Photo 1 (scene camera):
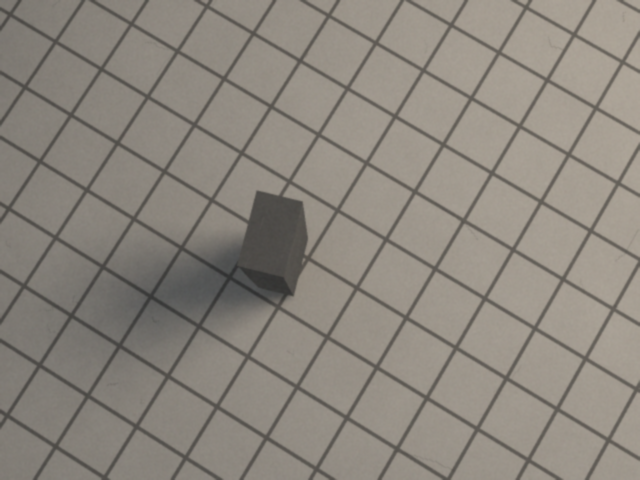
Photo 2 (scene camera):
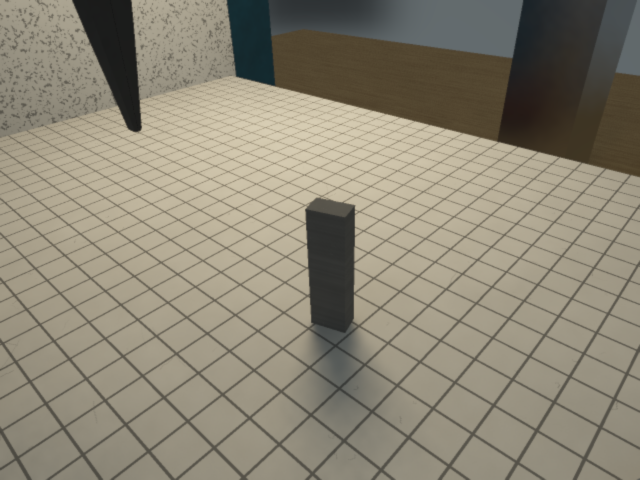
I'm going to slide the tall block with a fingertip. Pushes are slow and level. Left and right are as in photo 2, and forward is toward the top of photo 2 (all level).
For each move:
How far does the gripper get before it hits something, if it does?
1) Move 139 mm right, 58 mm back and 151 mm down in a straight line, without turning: About 150 mm
